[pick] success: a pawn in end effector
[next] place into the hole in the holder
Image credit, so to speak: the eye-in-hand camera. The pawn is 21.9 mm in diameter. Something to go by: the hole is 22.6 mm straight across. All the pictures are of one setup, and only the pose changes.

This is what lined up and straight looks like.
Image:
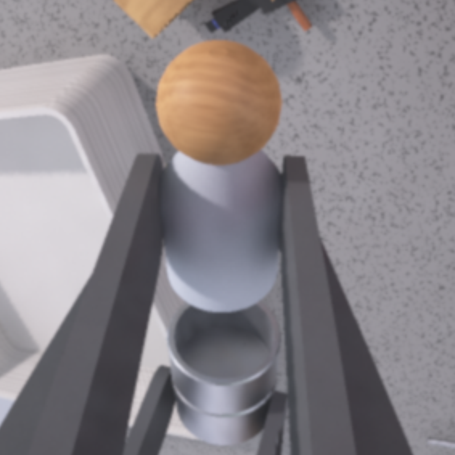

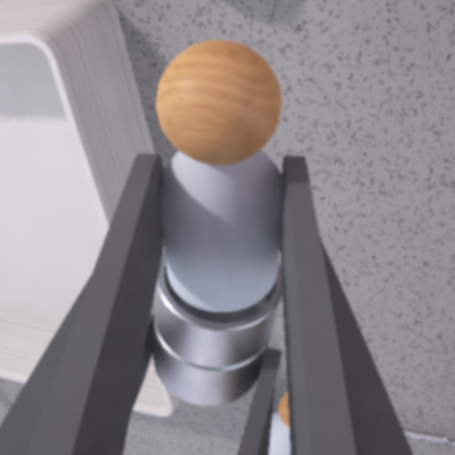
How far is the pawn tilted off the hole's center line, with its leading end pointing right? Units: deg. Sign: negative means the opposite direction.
6
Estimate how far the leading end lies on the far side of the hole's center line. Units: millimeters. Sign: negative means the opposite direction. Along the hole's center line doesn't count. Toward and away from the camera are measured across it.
0.0
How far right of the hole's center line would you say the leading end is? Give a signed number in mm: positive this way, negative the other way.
0.2
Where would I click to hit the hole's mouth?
[220, 275]
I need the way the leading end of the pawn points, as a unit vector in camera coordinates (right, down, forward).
[0.01, 0.70, 0.72]

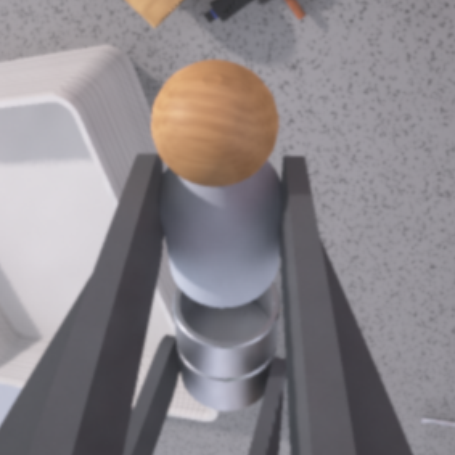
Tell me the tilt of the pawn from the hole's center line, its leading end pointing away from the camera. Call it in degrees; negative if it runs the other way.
8
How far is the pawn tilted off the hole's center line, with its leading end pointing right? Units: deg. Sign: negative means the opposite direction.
1
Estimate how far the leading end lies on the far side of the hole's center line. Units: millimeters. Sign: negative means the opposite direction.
-9.3
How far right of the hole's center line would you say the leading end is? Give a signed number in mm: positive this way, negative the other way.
-0.3
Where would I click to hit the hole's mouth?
[226, 301]
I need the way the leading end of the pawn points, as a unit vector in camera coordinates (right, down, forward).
[0.04, 0.59, 0.81]

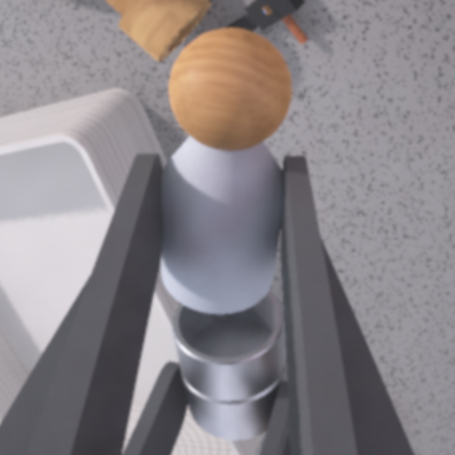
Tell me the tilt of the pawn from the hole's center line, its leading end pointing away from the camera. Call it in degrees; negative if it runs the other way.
1
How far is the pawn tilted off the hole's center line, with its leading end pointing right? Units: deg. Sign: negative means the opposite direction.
-8
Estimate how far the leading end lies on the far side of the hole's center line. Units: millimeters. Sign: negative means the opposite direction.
-8.8
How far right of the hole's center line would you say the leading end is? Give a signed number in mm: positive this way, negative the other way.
-0.9
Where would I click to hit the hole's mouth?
[227, 318]
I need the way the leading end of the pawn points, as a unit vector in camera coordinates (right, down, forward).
[-0.06, 0.77, 0.63]

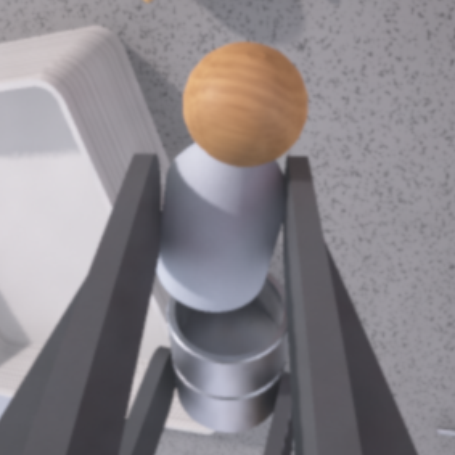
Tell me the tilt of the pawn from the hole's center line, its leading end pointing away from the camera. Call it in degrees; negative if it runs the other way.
1
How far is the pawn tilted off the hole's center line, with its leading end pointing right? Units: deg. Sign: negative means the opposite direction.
-9
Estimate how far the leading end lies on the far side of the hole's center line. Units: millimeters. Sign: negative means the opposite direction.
3.4
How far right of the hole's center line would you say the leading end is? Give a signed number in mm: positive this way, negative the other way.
-3.4
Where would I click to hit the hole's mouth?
[229, 309]
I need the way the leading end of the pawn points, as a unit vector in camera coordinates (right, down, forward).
[-0.14, 0.69, 0.71]

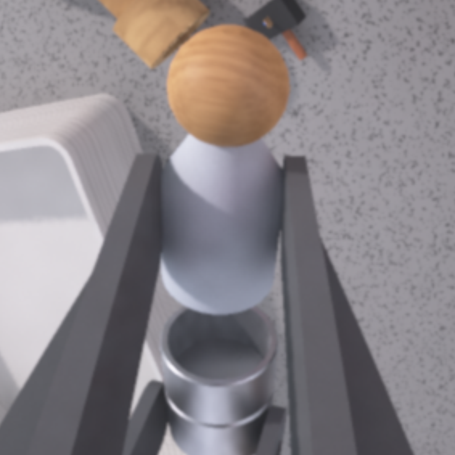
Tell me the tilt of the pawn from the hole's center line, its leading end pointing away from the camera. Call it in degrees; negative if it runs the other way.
0
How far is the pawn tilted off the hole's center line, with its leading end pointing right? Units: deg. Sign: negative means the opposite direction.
-3
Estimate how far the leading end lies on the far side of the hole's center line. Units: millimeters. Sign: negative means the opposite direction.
-1.8
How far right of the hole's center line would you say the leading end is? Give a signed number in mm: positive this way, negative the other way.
0.1
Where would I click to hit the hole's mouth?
[218, 338]
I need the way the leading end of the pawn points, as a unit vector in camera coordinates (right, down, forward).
[-0.04, 0.79, 0.61]

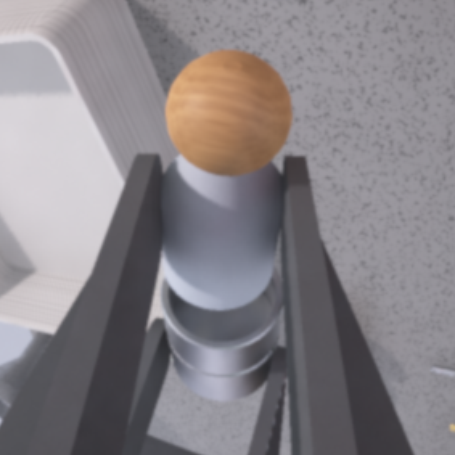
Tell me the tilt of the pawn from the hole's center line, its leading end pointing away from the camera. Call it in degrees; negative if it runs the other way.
-4
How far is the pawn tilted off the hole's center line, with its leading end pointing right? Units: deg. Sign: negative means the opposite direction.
-4
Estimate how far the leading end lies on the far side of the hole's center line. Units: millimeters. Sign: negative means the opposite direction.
1.8
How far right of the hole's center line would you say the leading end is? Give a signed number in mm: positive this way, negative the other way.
-0.5
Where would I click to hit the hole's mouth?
[222, 292]
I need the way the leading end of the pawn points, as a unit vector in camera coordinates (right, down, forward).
[-0.05, 0.64, 0.77]

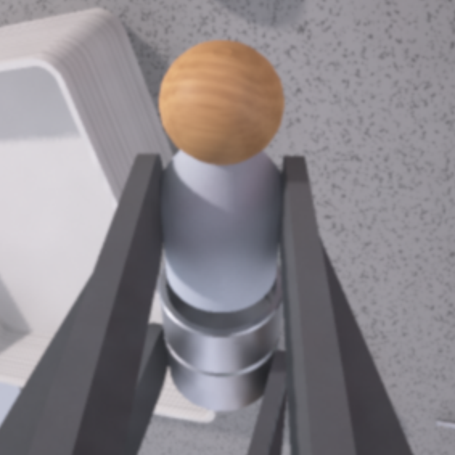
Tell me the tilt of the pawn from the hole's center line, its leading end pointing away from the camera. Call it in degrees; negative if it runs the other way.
0
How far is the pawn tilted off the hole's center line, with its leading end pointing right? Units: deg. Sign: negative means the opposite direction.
-1
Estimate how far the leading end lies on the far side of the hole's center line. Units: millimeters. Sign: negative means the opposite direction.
-0.1
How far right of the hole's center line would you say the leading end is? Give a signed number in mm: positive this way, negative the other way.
0.1
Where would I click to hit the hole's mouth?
[221, 282]
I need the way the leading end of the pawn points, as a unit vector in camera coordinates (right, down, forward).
[0.00, 0.70, 0.72]
